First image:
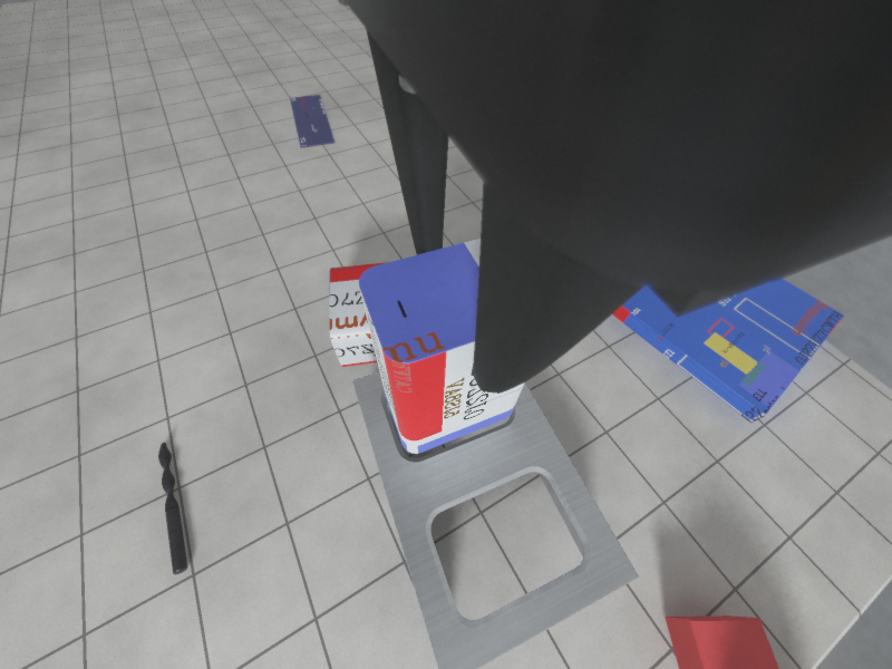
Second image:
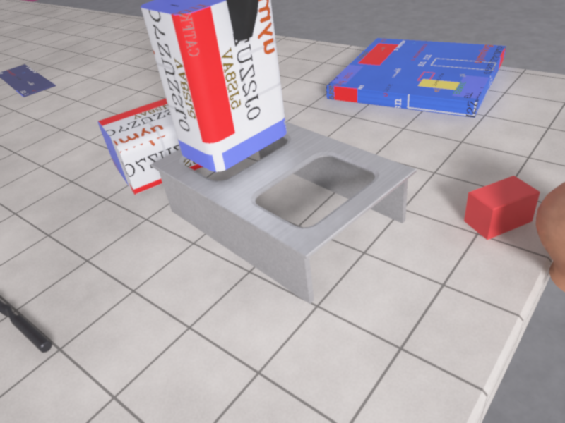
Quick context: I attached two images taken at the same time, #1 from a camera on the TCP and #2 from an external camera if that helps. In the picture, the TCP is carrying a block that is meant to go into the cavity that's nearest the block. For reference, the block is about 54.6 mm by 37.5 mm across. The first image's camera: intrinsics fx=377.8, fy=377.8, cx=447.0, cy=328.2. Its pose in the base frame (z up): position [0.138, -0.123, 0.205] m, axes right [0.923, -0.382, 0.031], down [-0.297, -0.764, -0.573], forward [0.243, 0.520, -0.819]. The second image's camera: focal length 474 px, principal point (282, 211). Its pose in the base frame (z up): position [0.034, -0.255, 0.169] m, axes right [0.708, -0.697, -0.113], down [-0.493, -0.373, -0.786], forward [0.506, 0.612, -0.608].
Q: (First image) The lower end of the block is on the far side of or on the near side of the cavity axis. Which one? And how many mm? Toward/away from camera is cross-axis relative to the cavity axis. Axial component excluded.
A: 0.1 mm to the near side
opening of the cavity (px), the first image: (447, 403)
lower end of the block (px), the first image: (448, 399)
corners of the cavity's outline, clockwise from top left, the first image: (381, 389), (482, 354), (516, 418), (406, 462)
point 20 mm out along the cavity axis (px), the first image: (449, 384)
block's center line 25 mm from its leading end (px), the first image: (450, 374)
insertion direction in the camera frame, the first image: [-0.03, 0.57, 0.82]
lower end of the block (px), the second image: (234, 142)
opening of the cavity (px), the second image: (235, 149)
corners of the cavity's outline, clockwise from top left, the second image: (177, 160), (249, 121), (292, 138), (218, 182)
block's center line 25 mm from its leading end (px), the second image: (226, 101)
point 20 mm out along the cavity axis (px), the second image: (229, 118)
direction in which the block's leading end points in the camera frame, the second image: [0.11, 0.79, 0.61]
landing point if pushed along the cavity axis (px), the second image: (236, 149)
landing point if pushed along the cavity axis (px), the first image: (448, 403)
